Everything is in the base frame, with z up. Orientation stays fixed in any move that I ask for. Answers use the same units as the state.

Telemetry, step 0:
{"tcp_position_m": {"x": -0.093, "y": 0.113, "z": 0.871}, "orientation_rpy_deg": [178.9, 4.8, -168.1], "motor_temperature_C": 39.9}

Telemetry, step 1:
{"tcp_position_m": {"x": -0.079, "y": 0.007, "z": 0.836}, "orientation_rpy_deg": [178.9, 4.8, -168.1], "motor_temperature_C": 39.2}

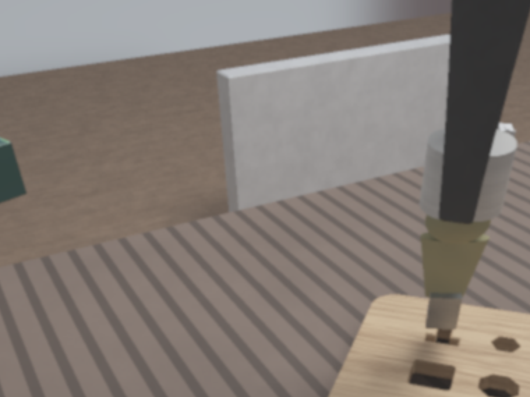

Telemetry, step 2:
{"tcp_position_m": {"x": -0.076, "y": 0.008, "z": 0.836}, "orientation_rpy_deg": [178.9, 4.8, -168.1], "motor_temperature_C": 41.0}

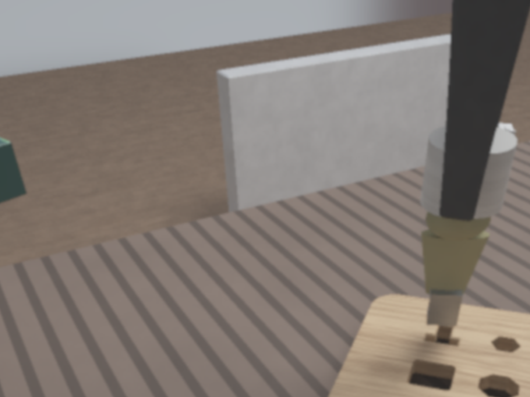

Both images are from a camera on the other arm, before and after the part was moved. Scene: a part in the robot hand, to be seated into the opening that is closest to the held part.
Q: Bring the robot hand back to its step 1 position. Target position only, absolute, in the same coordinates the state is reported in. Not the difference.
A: {"x": -0.079, "y": 0.007, "z": 0.836}
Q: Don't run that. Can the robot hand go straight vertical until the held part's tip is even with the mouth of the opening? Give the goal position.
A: {"x": -0.076, "y": 0.008, "z": 0.827}
